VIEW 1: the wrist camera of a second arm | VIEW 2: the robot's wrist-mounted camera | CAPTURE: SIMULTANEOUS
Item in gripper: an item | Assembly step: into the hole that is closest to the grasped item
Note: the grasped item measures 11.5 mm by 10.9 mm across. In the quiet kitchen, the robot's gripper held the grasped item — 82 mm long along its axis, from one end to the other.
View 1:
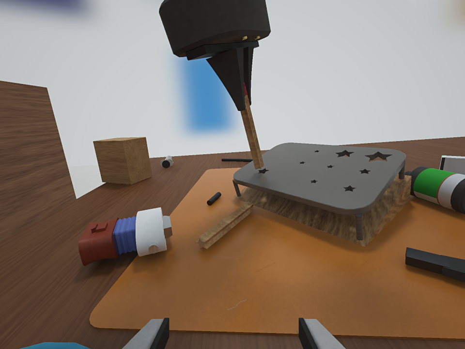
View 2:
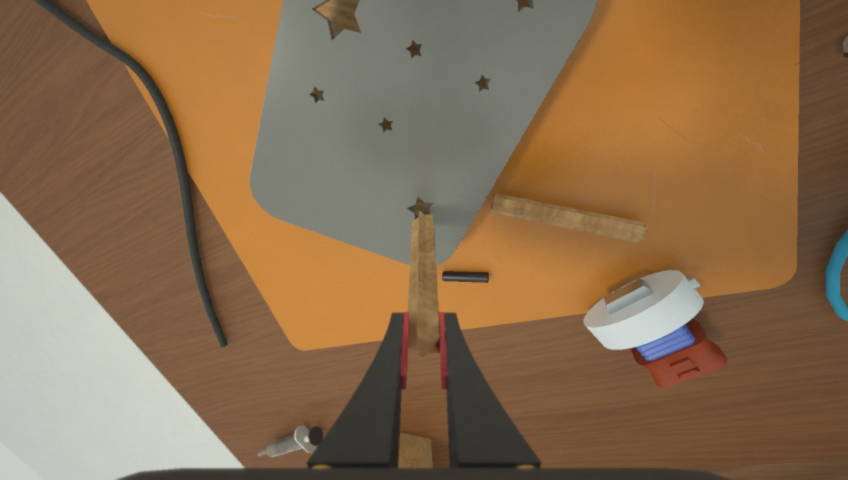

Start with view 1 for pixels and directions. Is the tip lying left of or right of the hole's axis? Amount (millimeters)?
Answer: left, 3 mm
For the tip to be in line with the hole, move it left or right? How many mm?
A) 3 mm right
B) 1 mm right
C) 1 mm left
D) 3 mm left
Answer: A
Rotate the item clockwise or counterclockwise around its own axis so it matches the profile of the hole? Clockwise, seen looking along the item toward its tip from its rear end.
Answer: clockwise
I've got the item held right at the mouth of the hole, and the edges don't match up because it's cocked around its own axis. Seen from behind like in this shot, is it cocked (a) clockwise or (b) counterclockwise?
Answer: b
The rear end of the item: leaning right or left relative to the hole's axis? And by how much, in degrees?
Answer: 0 degrees
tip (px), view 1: [259, 167]
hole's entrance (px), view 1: [262, 171]
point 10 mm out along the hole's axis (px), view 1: [261, 163]
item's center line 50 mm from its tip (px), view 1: [249, 126]
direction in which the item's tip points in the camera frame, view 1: [0.27, 0.87, 0.41]
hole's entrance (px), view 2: [421, 209]
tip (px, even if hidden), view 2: [423, 220]
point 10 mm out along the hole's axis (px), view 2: [421, 219]
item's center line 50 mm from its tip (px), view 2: [424, 282]
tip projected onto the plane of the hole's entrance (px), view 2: [423, 214]
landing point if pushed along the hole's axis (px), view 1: [260, 171]
